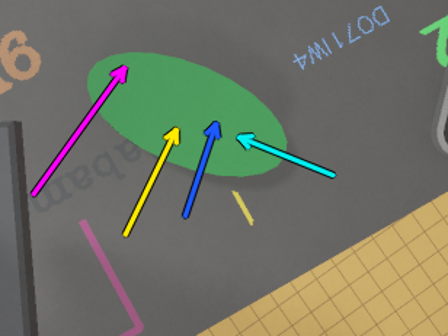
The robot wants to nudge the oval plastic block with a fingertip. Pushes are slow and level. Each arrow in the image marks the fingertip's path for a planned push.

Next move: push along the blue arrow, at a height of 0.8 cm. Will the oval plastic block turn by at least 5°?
Yes
